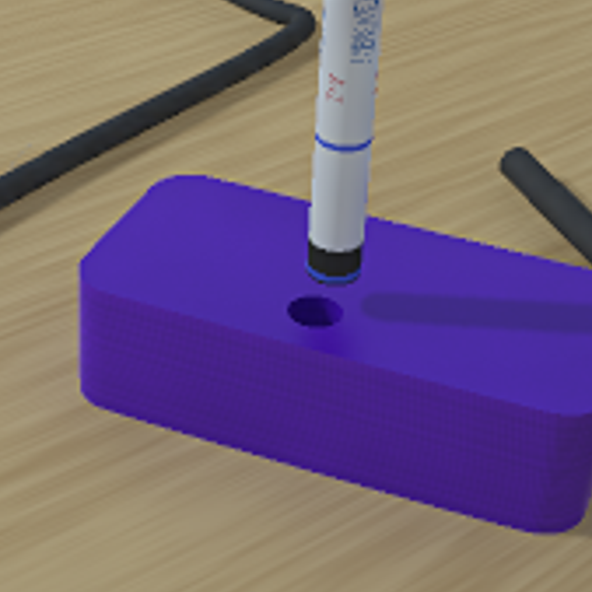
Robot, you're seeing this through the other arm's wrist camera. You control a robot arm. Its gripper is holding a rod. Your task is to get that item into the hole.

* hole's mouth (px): [315, 311]
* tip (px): [333, 270]
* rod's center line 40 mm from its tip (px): [350, 52]
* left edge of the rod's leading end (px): [306, 268]
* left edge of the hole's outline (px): [287, 309]
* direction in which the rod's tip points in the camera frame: [-0.03, 0.87, 0.49]
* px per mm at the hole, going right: 6.1
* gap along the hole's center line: 6.6 mm
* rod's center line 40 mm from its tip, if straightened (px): [352, 49]
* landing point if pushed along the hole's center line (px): [330, 303]
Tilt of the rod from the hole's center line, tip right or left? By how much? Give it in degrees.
right, 0.5°
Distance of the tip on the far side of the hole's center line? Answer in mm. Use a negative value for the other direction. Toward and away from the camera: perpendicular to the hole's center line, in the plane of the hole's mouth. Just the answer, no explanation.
2.7
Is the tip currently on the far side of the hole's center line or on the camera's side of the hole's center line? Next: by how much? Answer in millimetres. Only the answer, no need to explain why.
far side, 2.7 mm
